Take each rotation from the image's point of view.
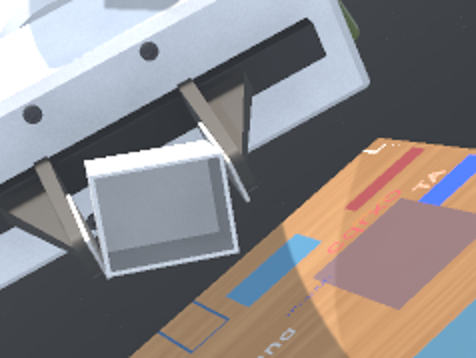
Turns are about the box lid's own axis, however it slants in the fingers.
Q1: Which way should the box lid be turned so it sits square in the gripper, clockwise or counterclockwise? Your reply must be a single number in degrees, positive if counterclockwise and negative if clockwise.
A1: +19
